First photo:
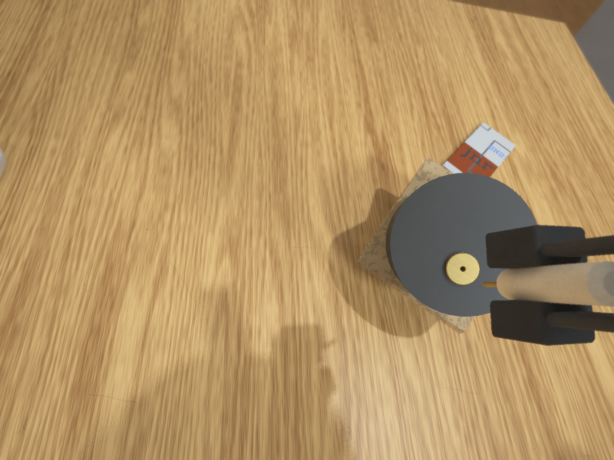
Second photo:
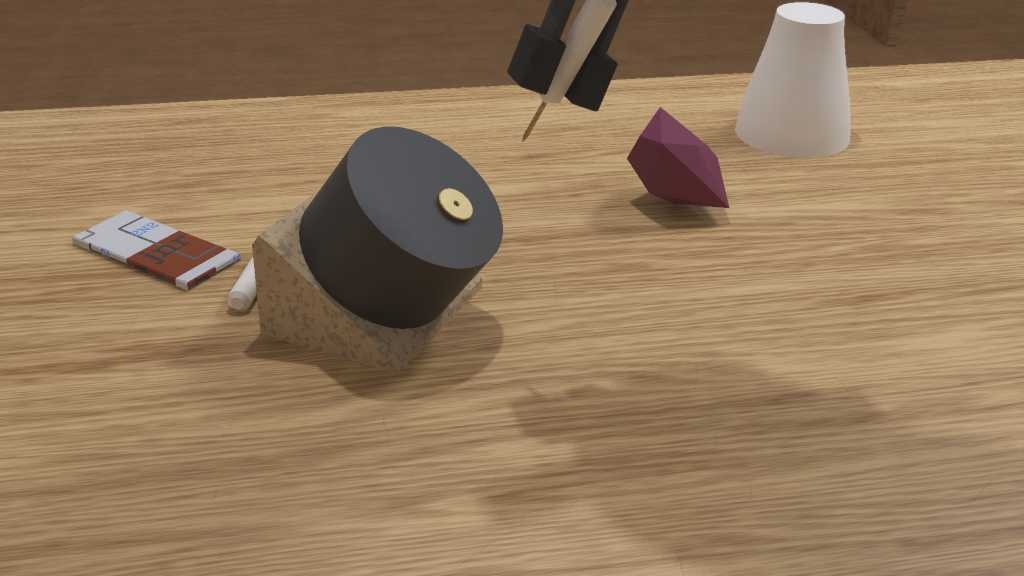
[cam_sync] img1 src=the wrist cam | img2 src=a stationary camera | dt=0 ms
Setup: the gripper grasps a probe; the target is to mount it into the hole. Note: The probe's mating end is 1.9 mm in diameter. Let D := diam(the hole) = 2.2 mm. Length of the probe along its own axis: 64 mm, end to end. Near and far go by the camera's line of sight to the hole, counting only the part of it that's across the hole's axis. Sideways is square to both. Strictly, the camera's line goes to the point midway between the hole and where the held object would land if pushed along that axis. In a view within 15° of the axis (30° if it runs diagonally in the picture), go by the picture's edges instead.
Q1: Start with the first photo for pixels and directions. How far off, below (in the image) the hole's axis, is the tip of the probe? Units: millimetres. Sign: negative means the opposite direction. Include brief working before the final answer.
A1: Tip at (482, 284), hole at (463, 268)
Gap along the axis ≈ 41.3 mm
Pushed straight in, it lands at (455, 274)
Its miss has a component of 5.5 px down in the image
Scale that way ≈ 2.16 px/mm
Offset = 5.5 / 2.16 = 2.5 mm
Answer: 2.5
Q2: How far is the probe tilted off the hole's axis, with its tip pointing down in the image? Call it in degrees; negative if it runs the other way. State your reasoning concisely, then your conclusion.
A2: Tip at (482, 284)
50 mm back along its center line: (572, 283)
If it were straight, that would be at (543, 307)
The difference has a component of 23.8 px up in the image
At about 4.21 px/mm, that's 23.8 / 4.21 = 5.7 mm
Its back end leans asin(5.7 / 50) = 7° that way, so its tip points down in the image
Answer: 7
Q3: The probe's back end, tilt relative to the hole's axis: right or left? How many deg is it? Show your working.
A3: Tip at (482, 284)
50 mm back along its center line: (572, 283)
If it were straight, that would be at (543, 307)
The difference has a component of 30.4 px right
At about 4.53 px/mm, that's 30.4 / 4.53 = 6.7 mm
Its back end leans asin(6.7 / 50) = 8° that way, so its tip points left
Answer: Right, 8°
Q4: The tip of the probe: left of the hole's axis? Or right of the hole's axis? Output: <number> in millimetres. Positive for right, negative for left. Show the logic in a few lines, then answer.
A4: Tip at (482, 284), hole at (463, 268)
Gap along the axis ≈ 41.3 mm
Pushed straight in, it lands at (455, 274)
Its miss has a component of 7.4 px left
Scale that way ≈ 2.25 px/mm
Offset = 7.4 / 2.25 = 3.3 mm
Answer: -3.3
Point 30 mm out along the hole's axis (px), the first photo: (482, 274)
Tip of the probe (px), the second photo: (522, 141)
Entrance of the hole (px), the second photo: (456, 203)
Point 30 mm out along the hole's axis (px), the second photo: (498, 153)
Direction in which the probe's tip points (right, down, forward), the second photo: [-0.43, 0.70, 0.57]
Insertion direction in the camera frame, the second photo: [-0.54, 0.57, 0.62]
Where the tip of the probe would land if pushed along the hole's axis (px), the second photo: (462, 211)
